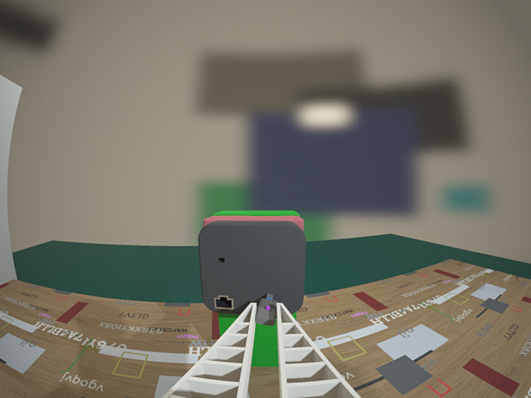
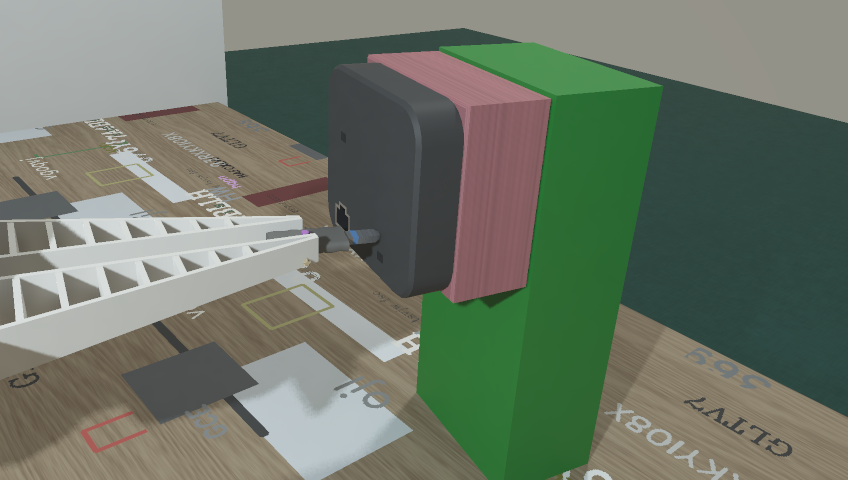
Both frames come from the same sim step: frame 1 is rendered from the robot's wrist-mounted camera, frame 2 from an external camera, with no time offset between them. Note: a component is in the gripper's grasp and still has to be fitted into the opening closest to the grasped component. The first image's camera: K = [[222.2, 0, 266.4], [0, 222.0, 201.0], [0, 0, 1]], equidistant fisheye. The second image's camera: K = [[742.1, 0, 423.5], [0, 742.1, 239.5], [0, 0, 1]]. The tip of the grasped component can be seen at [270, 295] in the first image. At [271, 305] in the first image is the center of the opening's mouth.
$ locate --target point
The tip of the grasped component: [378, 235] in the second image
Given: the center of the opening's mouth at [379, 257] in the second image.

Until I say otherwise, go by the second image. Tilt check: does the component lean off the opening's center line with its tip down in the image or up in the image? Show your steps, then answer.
Tip at [378, 235]
20 mm back along its center line: [324, 240]
If it were straight, that would be at [325, 244]
The difference has a component of 4.5 px up in the image
At about 2.93 px/mm, that's 4.5 / 2.93 = 1.5 mm
Its tail end leans asin(1.5 / 20) = 4° that way, so its tip points down in the image
Final answer: down

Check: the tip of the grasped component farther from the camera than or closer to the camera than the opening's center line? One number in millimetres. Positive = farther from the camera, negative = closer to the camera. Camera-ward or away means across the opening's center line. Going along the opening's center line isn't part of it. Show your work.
The second image: tip at [378, 235], opening at [379, 257]
The first image: tip at [270, 295], opening at [271, 305]
Let g be the gap along the axis, d the offset away from the second image's camera, and s the offset downward in the second image
s ≈ -7.8 mm
In the second image it looks -1.1 mm out along the axis: 0.92 g + 0.39 d + 0.01 s = -1.1
In the first image it looks -0.8 mm across the axis (right is positive): -0.88 d + 0.47 s = -0.8
Solving: g = 0.3 mm, d = -3.3 mm
Final answer: -3.3

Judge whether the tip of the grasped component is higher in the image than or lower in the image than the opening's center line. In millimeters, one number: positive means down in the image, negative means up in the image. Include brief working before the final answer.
Tip at [378, 235], opening at [379, 257]
Gap along the axis ≈ 0.3 mm
Pushed straight in, it lands at [379, 235]
Its miss has a component of 21.9 px up in the image
Scale that way ≈ 2.81 px/mm
Offset = 21.9 / 2.81 = 7.8 mm
Final answer: -7.8

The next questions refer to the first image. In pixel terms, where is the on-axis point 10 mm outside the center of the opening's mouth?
[271, 311]

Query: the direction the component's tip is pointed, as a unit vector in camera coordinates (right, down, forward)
[0.09, 0.02, 1.00]

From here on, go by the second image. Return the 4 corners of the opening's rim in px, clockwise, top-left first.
[377, 250], [383, 255], [382, 264], [377, 258]

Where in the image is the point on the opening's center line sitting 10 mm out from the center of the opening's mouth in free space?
[354, 262]

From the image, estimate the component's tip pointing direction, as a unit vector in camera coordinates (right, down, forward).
[0.91, -0.09, 0.41]

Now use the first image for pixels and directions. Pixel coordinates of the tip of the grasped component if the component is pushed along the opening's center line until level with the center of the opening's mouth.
[270, 294]
